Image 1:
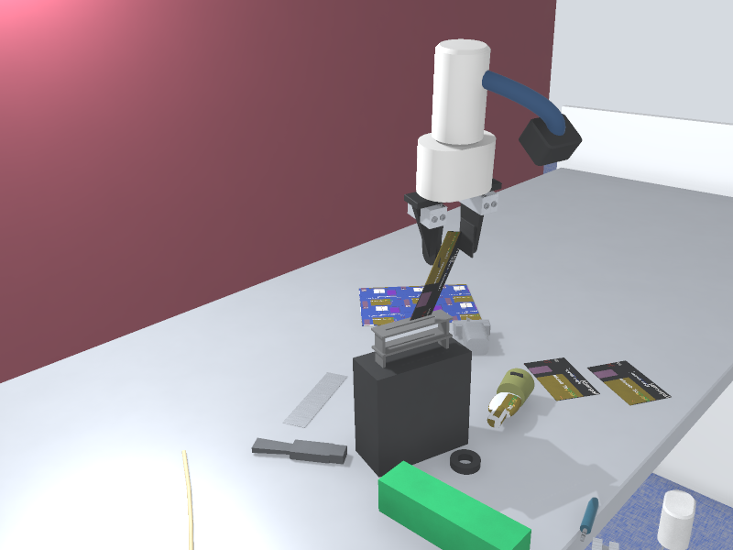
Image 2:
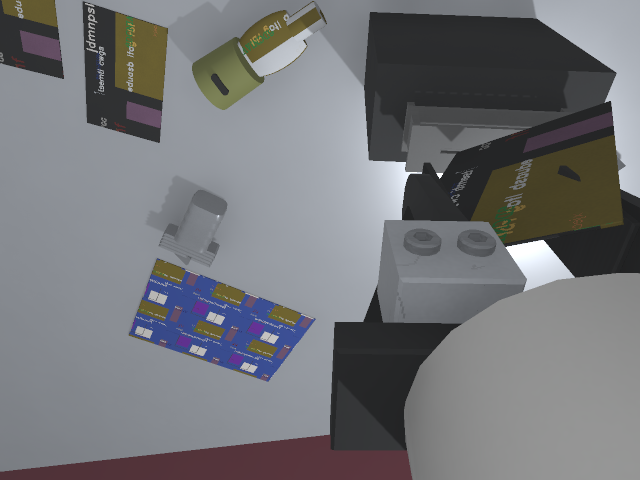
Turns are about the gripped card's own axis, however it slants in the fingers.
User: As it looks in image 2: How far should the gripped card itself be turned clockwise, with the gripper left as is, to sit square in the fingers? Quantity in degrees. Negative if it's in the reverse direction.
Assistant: +32

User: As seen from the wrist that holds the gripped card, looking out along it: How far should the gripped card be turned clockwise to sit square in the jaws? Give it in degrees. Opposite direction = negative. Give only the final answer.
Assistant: +32

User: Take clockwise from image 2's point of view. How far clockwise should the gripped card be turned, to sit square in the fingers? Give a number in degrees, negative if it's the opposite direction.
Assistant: +32

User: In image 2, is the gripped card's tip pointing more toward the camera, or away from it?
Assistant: Away
